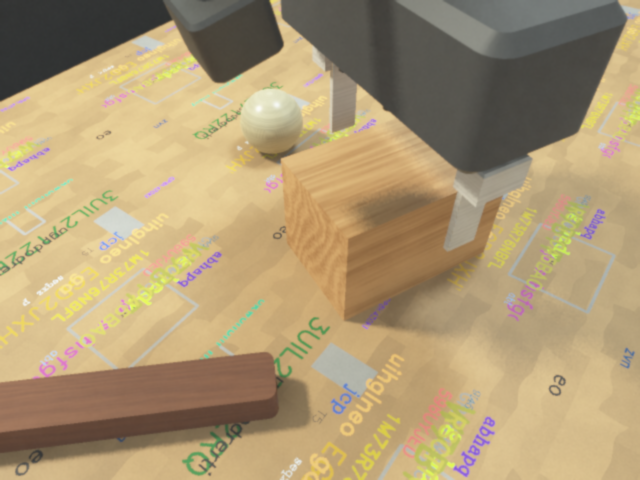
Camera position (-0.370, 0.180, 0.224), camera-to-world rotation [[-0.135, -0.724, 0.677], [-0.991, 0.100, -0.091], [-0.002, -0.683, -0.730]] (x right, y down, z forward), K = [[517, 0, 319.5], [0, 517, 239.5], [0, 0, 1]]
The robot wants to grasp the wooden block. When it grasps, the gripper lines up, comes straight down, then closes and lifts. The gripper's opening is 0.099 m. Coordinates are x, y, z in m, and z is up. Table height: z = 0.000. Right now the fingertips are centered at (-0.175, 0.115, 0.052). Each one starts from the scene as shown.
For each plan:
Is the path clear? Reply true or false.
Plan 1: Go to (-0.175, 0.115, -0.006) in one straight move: false
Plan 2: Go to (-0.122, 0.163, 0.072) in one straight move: false
